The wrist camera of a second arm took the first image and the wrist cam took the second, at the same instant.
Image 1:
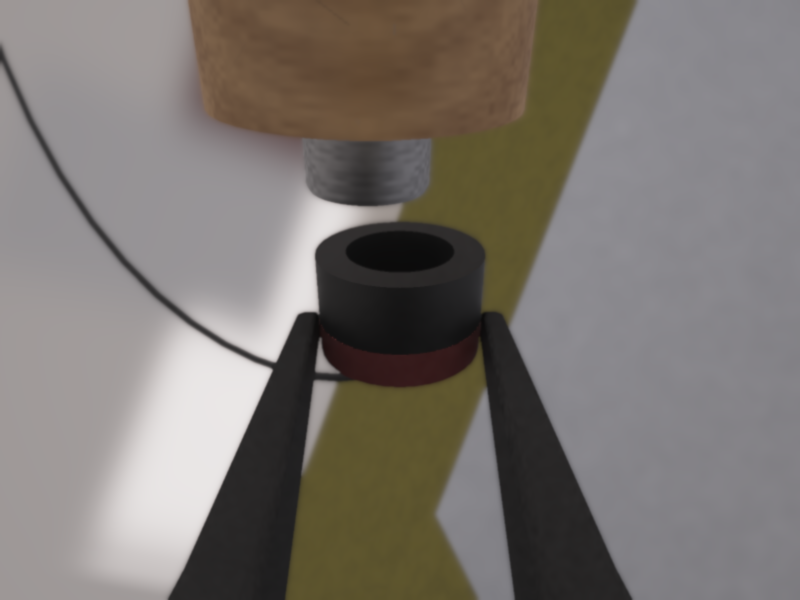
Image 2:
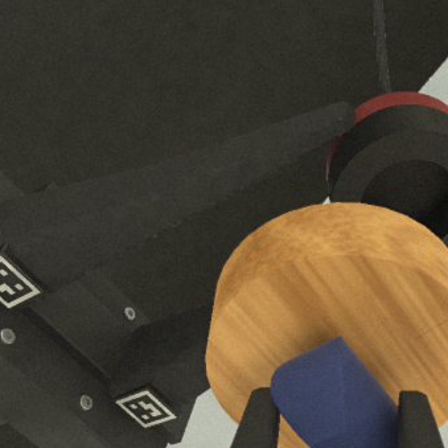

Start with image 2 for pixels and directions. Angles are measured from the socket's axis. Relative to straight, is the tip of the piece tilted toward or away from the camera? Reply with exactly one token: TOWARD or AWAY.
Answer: TOWARD
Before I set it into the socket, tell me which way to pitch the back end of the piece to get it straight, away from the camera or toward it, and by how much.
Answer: Toward the camera by 1.7°
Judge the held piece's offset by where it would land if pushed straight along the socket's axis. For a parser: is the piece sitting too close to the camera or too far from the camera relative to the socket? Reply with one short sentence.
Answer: It is too far from the camera.
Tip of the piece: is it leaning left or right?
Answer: Right.
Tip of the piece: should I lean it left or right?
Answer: Left.
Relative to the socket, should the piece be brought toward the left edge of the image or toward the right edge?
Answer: It should be brought toward the right edge.
